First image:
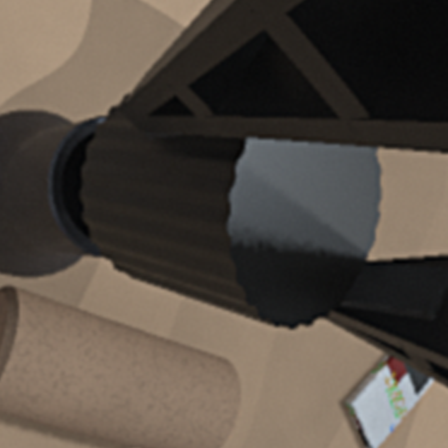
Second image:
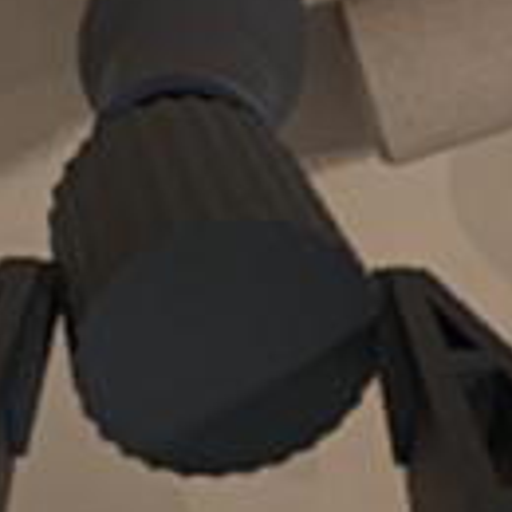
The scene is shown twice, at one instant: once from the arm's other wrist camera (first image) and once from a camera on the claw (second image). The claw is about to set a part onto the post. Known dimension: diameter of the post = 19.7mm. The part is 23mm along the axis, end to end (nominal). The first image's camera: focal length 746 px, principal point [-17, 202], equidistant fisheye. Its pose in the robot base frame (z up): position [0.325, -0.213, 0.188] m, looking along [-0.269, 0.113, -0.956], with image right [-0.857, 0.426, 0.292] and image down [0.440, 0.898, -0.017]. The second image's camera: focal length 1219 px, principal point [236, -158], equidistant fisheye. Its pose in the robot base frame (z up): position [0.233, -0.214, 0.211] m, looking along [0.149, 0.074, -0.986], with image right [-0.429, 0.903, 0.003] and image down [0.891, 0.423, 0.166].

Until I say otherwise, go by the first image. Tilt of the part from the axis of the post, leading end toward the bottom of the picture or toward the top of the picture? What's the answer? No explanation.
Up
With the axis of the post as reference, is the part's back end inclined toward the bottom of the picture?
Yes
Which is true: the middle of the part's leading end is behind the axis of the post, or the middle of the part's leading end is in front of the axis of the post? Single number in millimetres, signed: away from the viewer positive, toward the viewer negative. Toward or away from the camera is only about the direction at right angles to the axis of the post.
0
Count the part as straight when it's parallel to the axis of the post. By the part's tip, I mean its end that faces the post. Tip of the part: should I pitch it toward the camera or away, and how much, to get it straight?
Away, 9°
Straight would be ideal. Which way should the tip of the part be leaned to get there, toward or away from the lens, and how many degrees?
Away from the lens, 9°
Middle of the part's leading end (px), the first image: [163, 182]
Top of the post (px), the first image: [115, 186]
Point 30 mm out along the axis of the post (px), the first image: [250, 175]
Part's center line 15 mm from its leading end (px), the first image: [253, 197]
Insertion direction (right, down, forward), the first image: [-0.29, 0.02, 0.96]
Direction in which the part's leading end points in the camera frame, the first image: [-0.44, -0.12, 0.89]
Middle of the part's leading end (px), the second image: [178, 218]
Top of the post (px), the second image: [183, 161]
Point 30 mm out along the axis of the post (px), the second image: [169, 316]
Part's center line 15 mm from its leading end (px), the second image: [210, 301]
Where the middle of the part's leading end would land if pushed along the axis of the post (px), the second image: [183, 161]
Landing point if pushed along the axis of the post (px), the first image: [116, 186]
